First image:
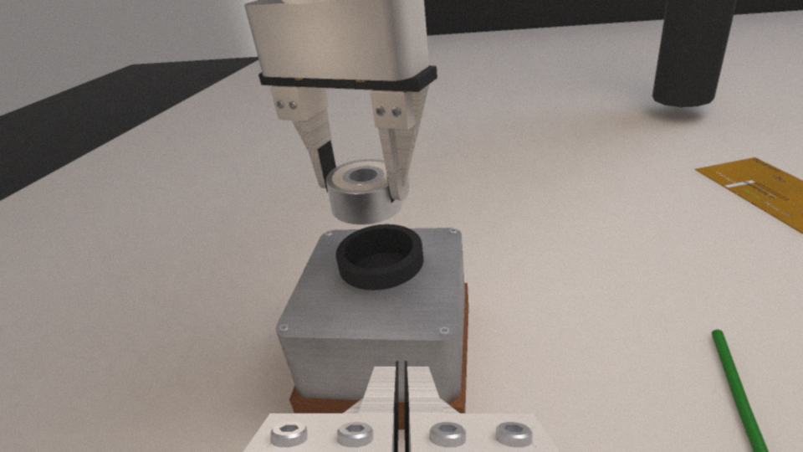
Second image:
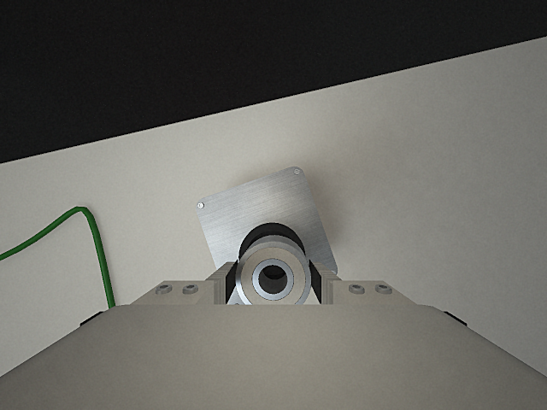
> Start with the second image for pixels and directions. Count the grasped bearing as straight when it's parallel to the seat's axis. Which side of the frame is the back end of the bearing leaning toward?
Left

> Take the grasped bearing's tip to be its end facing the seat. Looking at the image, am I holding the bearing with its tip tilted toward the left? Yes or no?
No

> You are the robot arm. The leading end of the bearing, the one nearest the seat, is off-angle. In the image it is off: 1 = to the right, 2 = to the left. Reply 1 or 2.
1

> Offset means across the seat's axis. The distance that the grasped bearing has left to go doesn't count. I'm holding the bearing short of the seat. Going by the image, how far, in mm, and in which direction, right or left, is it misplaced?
1.7 mm, right

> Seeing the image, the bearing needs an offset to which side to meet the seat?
The left

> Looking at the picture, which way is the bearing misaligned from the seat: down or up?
Up
